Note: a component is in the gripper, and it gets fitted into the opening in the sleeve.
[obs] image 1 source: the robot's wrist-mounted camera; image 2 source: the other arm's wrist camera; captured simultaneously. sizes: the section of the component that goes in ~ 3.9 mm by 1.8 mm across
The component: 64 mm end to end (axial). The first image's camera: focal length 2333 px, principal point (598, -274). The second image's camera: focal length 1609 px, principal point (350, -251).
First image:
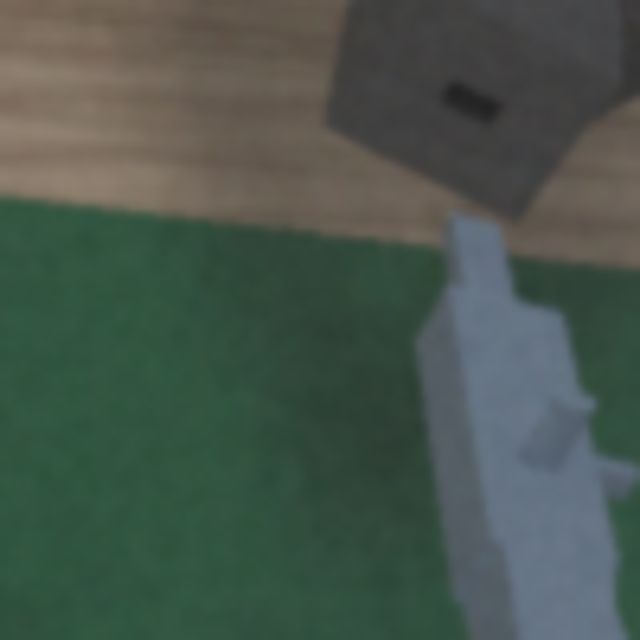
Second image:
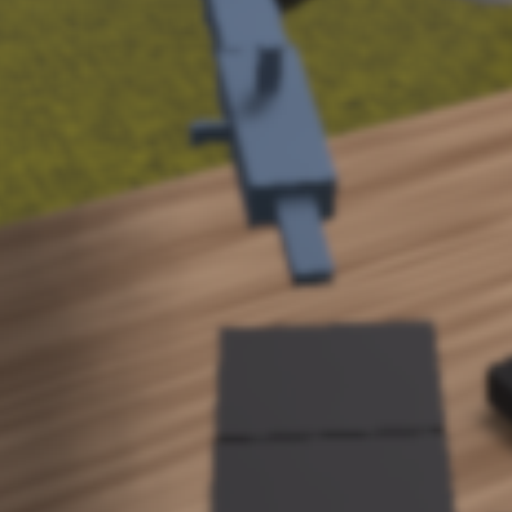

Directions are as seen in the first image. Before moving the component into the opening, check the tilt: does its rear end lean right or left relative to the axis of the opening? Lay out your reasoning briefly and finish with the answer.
Tip at (470, 227)
30 mm back along its center line: (529, 545)
If it were straight, that would be at (443, 525)
The difference has a component of 88.0 px right
At about 16.22 px/mm, that's 88.0 / 16.22 = 5.4 mm
Its rear end leans asin(5.4 / 30) = 10° that way, so its tip points left
So: Right
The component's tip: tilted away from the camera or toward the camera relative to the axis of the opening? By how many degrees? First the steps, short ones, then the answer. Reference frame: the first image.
If it were straight, the component would be seen about 37° from end-on
It's seen about 41° from end-on
Its rear end leans 41 - 37 = 4° away from the camera, so its tip points toward the camera
So: Toward, 4°
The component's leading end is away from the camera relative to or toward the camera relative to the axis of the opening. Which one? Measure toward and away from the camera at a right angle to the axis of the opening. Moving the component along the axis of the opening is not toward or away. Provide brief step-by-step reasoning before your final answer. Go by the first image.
The first image: tip at (470, 227), opening at (470, 105)
The second image: tip at (314, 279), opening at (329, 395)
Let g be the gap along the axis, d the offset away from the first image's camera, and s the offset to the right in the first image
s ≈ 0.8 mm
In the first image it looks 8.8 mm out along the axis: 0.56 g + 0.83 d = 8.8
In the second image it looks 10.1 mm out along the axis: 0.72 g - 0.63 d + 0.3 s = 10.1
Solving: g = 14.4 mm, d = 0.9 mm
So: Away
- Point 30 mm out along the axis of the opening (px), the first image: (446, 357)
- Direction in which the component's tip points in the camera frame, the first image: [-0.17, -0.47, 0.87]
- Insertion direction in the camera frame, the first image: [0.00, -0.41, 0.91]
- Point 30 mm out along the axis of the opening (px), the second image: (323, 168)
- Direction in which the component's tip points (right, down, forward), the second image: [0.22, 0.42, -0.88]
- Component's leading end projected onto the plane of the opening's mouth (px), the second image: (316, 399)
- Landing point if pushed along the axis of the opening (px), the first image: (480, 115)
